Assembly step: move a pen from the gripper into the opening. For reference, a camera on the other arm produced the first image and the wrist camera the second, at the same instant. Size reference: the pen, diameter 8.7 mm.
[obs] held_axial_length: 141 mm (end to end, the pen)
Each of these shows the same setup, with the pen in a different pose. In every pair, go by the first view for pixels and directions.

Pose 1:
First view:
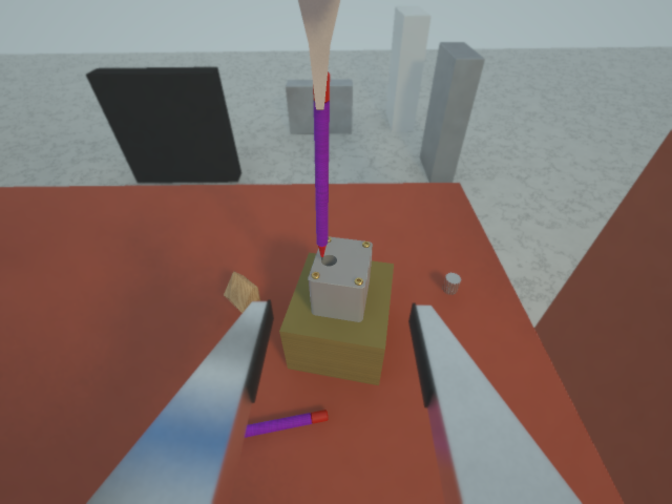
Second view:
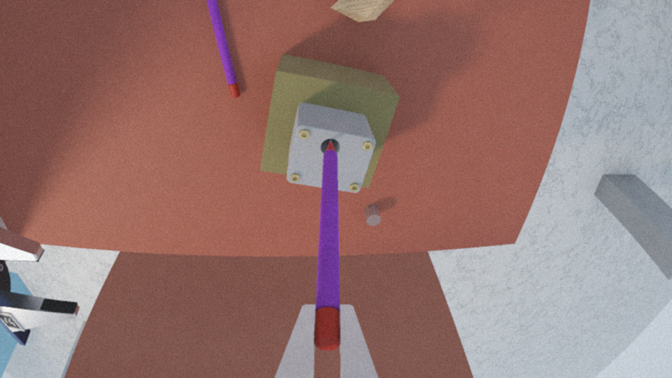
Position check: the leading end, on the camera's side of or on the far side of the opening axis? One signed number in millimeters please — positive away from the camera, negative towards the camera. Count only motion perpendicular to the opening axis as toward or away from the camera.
0.4
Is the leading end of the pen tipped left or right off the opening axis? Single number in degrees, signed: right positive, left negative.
-2
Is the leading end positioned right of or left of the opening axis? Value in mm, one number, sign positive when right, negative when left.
-5.5

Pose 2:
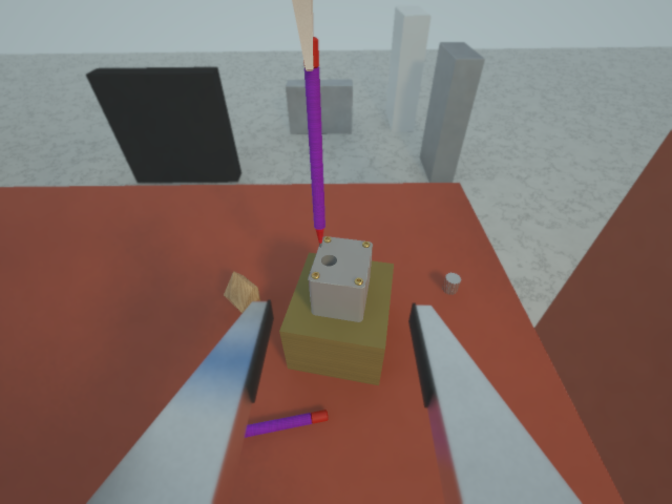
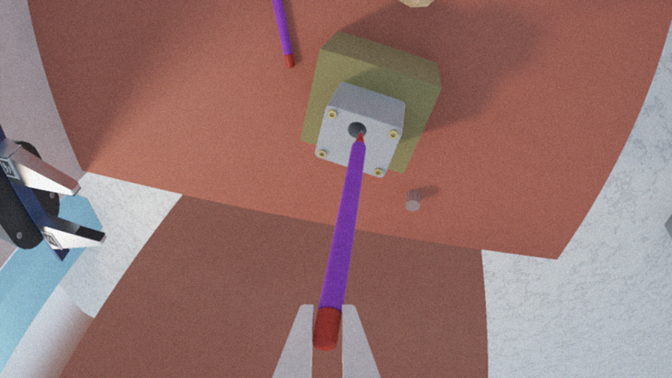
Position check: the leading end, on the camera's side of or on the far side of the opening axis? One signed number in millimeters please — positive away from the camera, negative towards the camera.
4.5
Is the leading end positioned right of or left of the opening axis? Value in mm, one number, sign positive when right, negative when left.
-6.2

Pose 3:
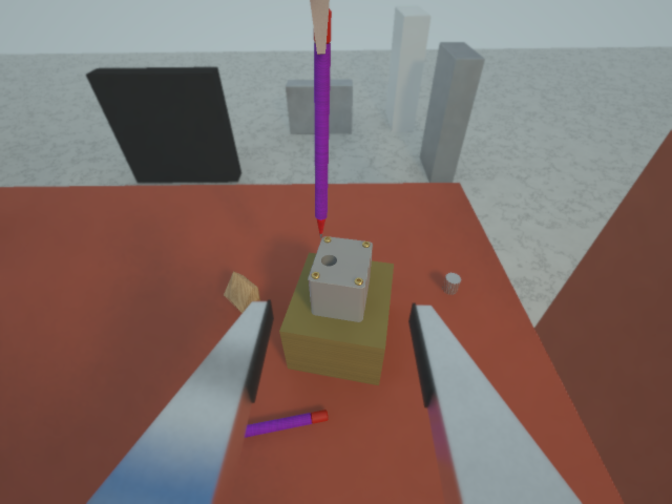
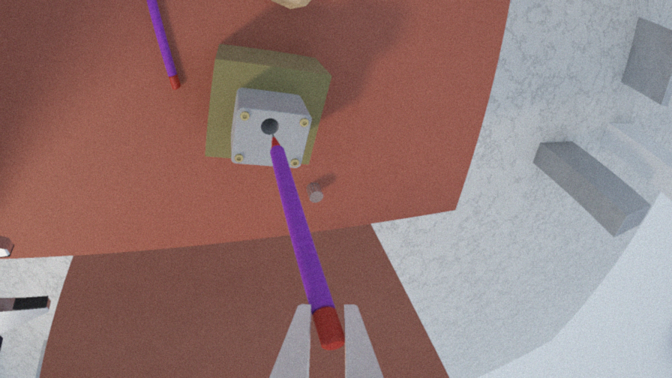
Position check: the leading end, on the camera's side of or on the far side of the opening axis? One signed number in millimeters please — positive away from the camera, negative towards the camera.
-0.1
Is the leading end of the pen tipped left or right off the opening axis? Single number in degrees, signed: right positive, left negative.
-3
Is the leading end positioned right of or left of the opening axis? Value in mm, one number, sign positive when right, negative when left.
-5.5

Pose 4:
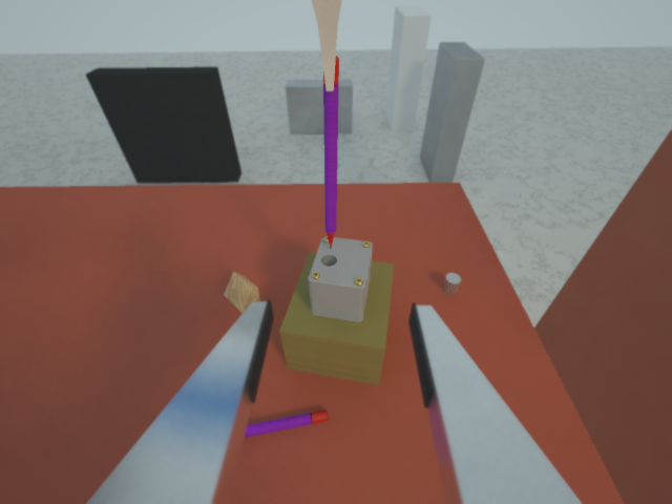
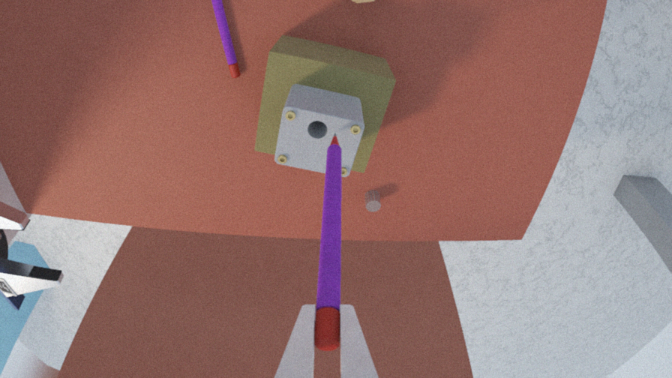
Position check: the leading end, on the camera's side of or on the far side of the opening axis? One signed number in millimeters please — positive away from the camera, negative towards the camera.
11.4
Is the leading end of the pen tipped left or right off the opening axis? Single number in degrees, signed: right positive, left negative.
-1
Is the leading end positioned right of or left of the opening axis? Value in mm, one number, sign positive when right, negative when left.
1.6
